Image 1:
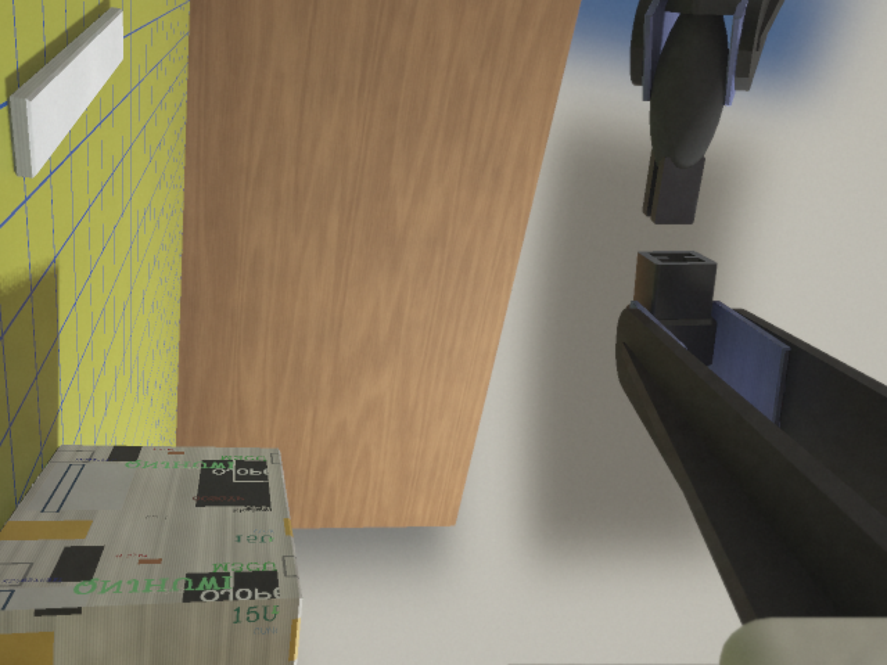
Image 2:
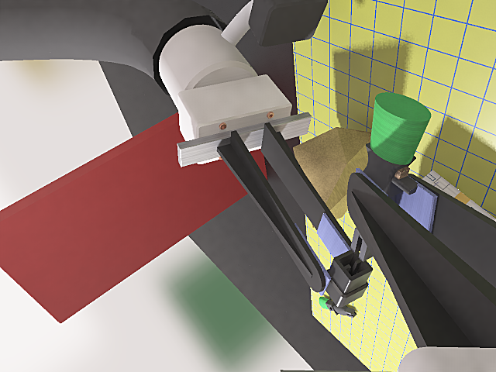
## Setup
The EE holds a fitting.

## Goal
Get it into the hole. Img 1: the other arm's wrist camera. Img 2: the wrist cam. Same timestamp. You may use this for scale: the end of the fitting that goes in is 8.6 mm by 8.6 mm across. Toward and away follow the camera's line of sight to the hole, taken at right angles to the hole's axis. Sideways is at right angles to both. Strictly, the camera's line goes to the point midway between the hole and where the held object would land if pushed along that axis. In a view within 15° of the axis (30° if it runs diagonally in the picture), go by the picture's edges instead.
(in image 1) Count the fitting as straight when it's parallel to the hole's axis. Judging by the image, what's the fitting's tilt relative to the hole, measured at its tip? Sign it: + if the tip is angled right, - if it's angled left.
-3.6°
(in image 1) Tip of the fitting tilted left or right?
Left
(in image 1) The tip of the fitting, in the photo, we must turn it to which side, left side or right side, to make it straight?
right
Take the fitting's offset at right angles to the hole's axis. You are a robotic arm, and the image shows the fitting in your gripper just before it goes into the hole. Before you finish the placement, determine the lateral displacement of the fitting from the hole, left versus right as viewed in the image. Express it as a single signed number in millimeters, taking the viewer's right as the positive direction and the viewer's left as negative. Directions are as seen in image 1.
-2.8 mm
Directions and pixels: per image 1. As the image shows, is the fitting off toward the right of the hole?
No
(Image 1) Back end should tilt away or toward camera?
away
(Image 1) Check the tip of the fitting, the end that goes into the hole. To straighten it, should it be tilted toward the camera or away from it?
Toward the camera
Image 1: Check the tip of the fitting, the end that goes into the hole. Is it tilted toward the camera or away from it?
Away from it
